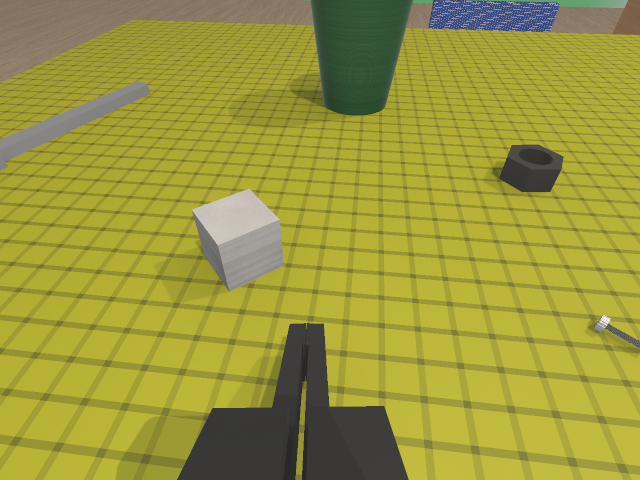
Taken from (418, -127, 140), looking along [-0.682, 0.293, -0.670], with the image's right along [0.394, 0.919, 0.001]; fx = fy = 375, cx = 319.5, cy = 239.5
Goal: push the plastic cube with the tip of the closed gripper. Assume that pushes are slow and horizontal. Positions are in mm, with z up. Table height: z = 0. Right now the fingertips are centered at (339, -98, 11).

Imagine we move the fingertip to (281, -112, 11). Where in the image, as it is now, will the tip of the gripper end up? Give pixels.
(237, 255)

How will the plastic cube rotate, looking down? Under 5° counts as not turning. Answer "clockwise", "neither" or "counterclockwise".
clockwise
